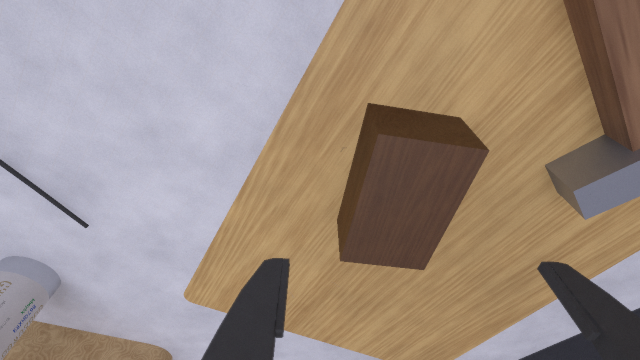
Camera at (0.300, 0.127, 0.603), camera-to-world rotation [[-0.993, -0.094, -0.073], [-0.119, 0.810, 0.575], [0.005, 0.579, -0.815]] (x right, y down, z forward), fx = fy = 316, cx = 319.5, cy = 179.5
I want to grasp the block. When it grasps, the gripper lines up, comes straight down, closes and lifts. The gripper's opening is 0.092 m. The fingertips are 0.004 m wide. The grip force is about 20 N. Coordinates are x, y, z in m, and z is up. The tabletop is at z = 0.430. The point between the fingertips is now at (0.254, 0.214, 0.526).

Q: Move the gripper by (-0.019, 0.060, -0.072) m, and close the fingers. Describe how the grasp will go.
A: It's held firmly, and lifts cleanly.

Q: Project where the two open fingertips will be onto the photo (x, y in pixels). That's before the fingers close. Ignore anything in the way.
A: (321, 237) and (458, 239)
